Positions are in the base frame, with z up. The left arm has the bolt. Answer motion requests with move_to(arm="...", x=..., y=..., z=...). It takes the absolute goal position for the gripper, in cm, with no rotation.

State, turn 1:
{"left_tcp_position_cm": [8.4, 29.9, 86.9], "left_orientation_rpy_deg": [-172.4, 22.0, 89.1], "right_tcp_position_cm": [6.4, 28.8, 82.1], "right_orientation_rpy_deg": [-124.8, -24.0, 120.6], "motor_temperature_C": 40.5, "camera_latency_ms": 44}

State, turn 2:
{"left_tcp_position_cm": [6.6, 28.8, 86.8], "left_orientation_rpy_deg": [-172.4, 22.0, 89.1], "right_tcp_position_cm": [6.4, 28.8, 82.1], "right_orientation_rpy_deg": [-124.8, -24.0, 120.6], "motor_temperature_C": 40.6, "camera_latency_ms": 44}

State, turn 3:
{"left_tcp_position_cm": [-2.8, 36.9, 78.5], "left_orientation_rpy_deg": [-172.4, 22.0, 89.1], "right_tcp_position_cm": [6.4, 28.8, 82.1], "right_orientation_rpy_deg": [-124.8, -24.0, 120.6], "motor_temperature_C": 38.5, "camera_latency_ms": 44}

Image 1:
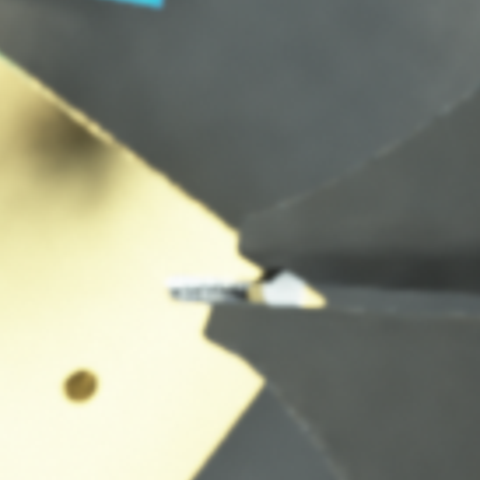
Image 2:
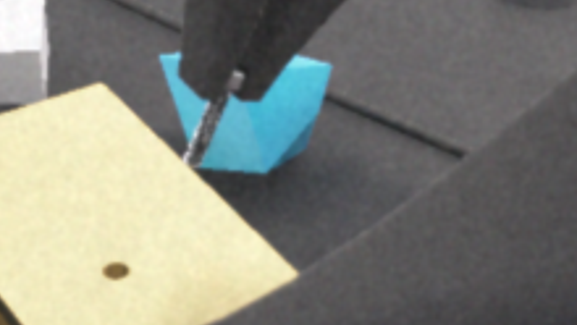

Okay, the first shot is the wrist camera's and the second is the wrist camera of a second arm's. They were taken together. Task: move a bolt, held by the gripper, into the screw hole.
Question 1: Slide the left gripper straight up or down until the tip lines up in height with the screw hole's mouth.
move_to(arm="left", x=-2.8, y=36.9, z=77.3)
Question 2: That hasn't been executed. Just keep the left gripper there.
move_to(arm="left", x=-2.8, y=36.9, z=78.5)
